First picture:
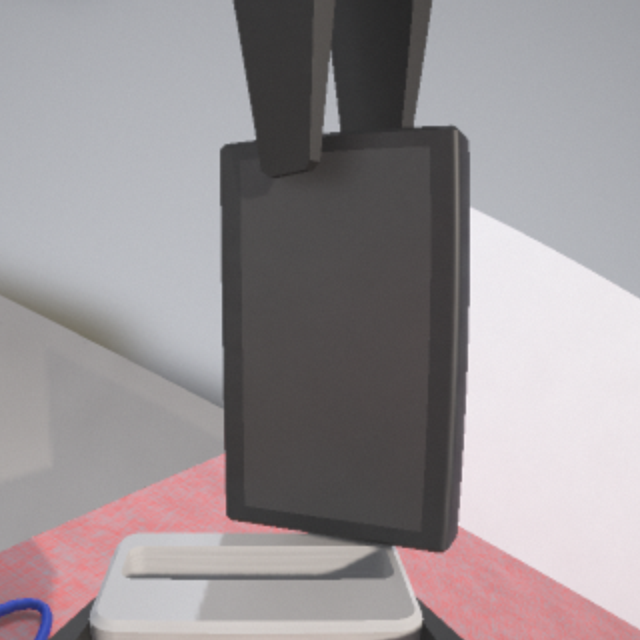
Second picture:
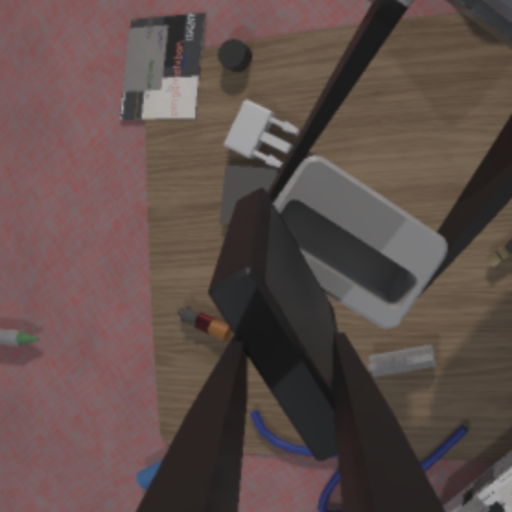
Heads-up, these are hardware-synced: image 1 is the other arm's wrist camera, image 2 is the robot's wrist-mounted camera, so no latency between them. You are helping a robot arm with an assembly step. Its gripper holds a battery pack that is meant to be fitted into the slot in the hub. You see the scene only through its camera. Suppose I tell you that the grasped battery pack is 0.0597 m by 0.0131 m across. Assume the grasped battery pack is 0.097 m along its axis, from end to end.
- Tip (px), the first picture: (338, 529)
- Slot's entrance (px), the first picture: (257, 562)
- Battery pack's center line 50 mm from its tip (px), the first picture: (341, 330)
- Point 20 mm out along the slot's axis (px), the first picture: (257, 483)
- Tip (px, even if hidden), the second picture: (286, 257)
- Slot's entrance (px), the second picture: (346, 255)
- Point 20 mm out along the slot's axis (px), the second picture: (354, 267)
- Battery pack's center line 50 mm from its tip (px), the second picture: (286, 305)
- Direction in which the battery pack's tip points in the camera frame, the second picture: [0.00, -0.27, 0.96]
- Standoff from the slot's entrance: 2.2 mm
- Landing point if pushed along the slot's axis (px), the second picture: (286, 256)
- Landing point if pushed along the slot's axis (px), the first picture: (337, 537)
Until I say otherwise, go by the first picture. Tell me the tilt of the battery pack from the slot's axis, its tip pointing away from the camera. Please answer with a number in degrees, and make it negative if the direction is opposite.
-6
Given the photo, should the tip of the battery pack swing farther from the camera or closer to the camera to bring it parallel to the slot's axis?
Farther
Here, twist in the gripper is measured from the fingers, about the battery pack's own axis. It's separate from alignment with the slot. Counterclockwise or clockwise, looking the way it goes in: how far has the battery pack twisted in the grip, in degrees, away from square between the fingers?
counterclockwise, 29 degrees
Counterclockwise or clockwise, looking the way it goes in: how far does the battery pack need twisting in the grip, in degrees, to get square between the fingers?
clockwise, 29 degrees
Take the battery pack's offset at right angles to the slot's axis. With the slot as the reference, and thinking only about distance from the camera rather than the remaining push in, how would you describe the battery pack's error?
Further from the camera than the target
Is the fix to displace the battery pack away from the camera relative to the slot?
No
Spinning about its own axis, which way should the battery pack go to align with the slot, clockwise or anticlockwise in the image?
It should go anticlockwise.
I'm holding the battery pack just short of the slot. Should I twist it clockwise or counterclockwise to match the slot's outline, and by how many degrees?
Counterclockwise, 28 degrees.
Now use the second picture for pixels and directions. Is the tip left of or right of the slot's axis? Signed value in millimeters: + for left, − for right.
+24.3
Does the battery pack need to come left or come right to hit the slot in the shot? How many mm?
Right, 24.3 mm
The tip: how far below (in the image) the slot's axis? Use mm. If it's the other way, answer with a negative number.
+0.1
